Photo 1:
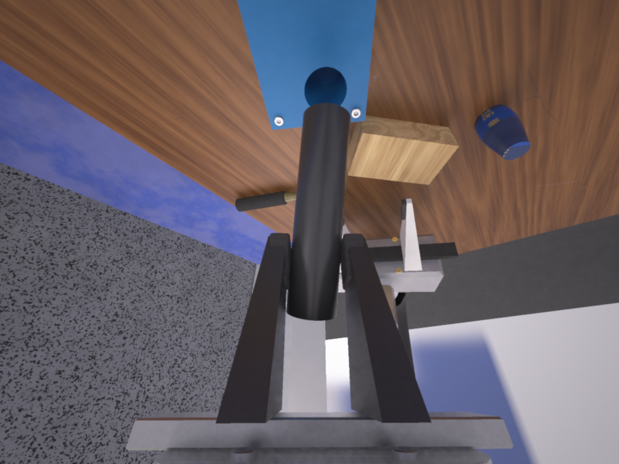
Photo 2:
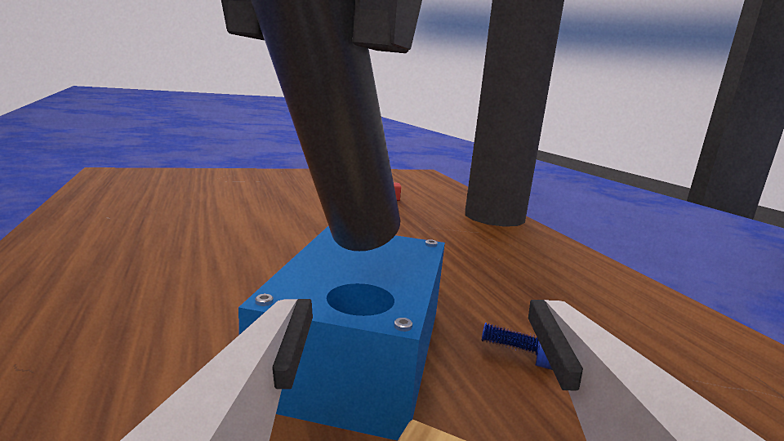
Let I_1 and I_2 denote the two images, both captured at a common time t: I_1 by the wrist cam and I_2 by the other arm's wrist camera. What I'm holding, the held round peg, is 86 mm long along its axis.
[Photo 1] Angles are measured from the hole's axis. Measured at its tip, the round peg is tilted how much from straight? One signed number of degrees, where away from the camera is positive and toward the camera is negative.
-29°
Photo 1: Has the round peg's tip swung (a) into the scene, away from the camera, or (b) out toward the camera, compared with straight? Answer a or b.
b
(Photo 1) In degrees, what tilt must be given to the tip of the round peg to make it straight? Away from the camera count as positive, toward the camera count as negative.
+29°
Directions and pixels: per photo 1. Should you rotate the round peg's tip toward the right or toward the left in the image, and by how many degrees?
Toward the left, 7°
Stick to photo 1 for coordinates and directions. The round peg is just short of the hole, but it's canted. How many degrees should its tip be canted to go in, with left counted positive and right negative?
+7°
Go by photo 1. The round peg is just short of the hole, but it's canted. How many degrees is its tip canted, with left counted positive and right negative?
-7°
